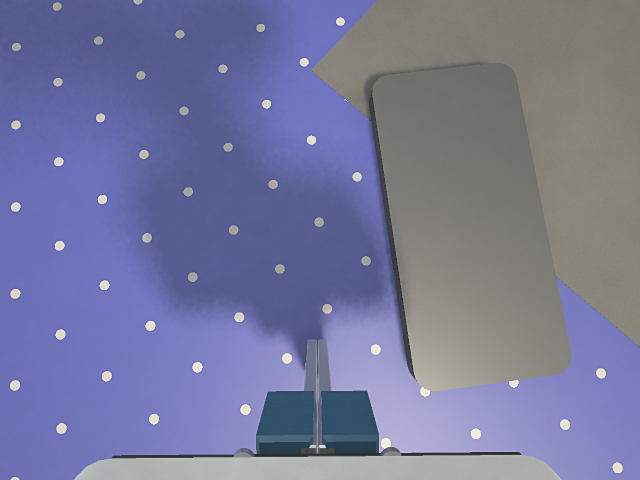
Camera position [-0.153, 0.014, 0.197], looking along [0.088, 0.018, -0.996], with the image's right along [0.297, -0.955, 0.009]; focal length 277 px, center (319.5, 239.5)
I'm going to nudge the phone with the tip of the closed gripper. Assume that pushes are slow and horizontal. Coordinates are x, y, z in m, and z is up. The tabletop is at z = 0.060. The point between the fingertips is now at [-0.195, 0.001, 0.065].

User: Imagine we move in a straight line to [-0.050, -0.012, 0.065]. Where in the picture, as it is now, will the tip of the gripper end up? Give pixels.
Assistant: [426, 86]

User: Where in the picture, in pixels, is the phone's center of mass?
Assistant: [462, 219]

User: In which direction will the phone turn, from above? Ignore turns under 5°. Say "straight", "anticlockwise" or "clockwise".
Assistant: clockwise
